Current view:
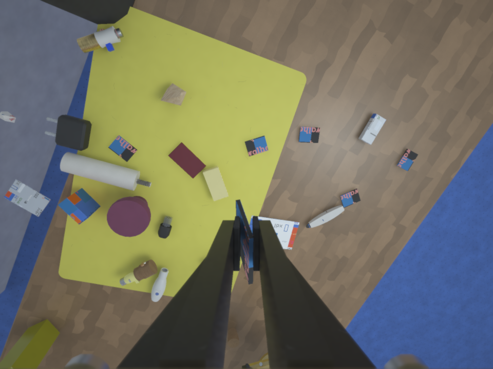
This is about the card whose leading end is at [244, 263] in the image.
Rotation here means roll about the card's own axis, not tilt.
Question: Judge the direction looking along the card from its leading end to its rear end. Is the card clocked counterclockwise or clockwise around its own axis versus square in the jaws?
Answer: Clockwise
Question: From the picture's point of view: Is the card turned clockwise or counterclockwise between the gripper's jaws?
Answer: Counterclockwise
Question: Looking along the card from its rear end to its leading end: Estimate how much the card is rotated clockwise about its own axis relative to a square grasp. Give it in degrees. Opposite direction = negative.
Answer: -14.5
